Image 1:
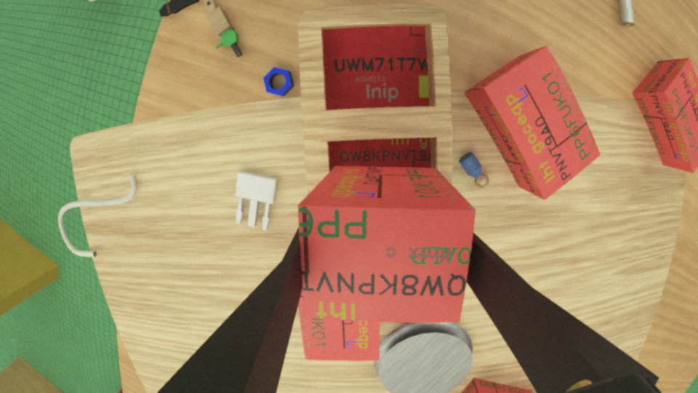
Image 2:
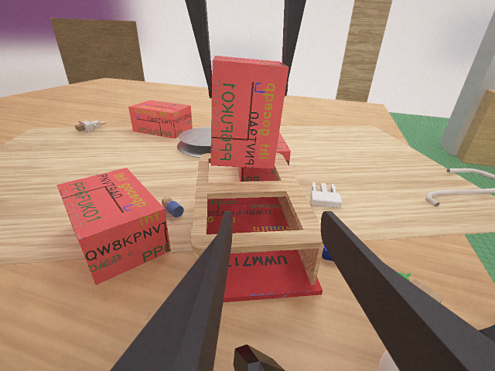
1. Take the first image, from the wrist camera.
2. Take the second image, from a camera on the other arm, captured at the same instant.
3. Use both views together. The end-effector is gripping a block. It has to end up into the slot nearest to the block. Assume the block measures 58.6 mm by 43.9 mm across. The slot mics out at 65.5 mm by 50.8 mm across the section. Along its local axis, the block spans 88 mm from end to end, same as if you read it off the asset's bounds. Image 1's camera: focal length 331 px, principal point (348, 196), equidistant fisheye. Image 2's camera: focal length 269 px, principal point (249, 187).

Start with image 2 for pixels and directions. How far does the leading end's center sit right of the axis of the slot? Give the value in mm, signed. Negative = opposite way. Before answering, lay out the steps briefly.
Leading end at (241, 157), slot at (242, 168)
Gap along the axis ≈ 6.0 mm
Pushed straight in, it lands at (241, 163)
Its miss has a component of 1.1 px left
Scale that way ≈ 1.02 px/mm
Offset = 1.1 / 1.02 = 1.1 mm
Answer: -1.1
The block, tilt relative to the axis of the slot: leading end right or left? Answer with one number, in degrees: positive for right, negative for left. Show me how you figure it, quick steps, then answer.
Leading end at (241, 157)
50 mm back along its center line: (245, 106)
If it were straight, that would be at (242, 106)
The difference has a component of 2.9 px right
At about 1.11 px/mm, that's 2.9 / 1.11 = 2.6 mm
Its rear end leans asin(2.6 / 50) = 3° that way, so its leading end points left
Answer: -3
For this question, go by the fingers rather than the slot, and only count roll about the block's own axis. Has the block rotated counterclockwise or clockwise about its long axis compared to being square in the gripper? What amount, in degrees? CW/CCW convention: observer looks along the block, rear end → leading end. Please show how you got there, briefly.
Across its leading end, its midline runs from (211, 156) to (270, 159)
Square in the fingers, that would run from (211, 156) to (270, 159)
So it's rolled about 0°
Answer: 0°
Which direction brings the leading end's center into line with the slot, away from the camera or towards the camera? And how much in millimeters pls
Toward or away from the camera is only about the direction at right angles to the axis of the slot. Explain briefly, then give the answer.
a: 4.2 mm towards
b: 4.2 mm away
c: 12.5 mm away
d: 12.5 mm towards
Leading end at (241, 157), slot at (242, 168)
Gap along the axis ≈ 6.0 mm
Pushed straight in, it lands at (241, 163)
Its miss has a component of 5.5 px away from the camera
Scale that way ≈ 0.44 px/mm
Offset = 5.5 / 0.44 = 12.5 mm
Answer: d
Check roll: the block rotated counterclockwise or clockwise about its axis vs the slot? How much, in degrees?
3° clockwise
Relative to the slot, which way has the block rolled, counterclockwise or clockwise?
Clockwise
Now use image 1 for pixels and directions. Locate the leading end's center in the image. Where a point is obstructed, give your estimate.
(384, 203)
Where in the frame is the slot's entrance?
(383, 181)
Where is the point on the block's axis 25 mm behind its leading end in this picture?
(384, 216)
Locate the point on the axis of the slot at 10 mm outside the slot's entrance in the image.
(384, 184)
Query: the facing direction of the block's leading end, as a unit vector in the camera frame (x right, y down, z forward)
[0.10, -0.24, 0.97]
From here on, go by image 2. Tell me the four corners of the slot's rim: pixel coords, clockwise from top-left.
(208, 158), (271, 157), (281, 180), (207, 182)
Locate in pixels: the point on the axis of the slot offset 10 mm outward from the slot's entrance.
(242, 159)
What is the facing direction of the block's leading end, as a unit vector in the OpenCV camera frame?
[-0.09, 0.86, 0.50]
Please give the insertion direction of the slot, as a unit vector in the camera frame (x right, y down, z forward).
[-0.04, 0.86, 0.51]
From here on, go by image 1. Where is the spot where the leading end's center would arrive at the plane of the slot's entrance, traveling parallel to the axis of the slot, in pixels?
(384, 201)
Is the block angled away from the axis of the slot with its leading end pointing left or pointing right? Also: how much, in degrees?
3° right
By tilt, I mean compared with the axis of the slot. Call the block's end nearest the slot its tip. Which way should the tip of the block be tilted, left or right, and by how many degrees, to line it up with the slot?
Left, 3 degrees
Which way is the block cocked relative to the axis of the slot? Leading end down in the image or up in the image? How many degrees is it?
0°
